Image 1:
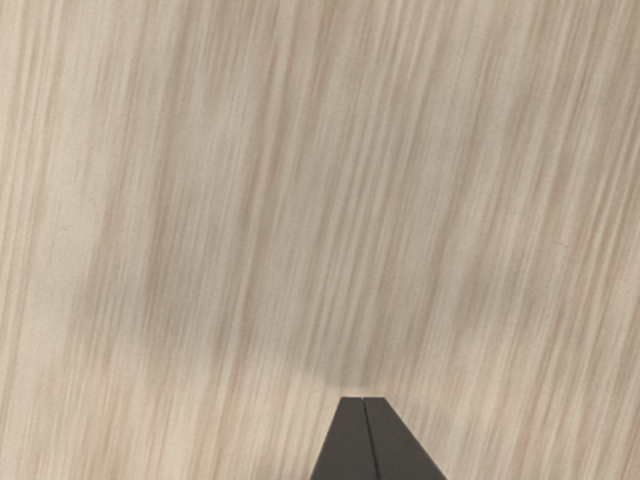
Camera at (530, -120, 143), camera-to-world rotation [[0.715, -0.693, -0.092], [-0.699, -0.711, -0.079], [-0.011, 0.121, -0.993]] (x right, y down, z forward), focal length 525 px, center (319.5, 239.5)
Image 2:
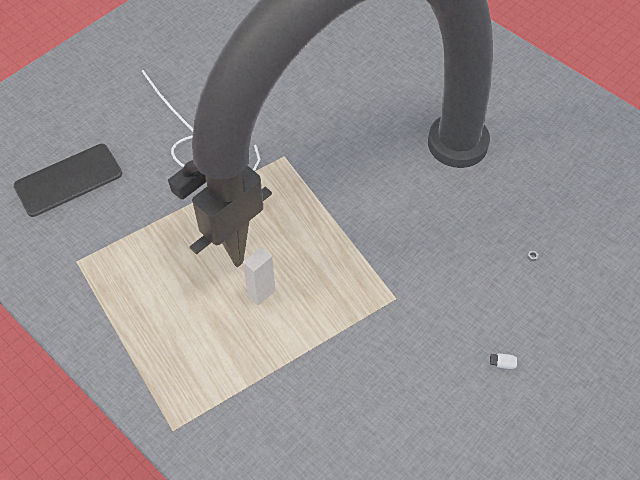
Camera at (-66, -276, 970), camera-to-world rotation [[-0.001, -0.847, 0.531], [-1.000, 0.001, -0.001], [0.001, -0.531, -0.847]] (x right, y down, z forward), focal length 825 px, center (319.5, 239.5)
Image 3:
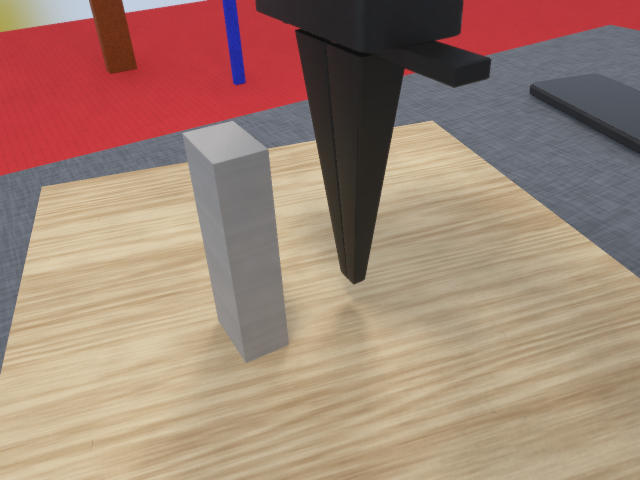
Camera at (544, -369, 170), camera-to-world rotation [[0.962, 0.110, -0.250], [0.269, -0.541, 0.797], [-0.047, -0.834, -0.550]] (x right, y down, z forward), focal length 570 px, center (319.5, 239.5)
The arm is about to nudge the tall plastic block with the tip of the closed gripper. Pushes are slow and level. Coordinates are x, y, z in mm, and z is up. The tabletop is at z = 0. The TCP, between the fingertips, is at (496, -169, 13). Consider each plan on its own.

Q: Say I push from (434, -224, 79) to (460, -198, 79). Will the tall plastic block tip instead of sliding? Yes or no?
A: Yes

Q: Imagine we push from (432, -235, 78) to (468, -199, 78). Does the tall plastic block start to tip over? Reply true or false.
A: true

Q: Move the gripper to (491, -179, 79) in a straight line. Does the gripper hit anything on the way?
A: No

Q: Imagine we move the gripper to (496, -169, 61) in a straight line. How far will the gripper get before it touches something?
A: All the way
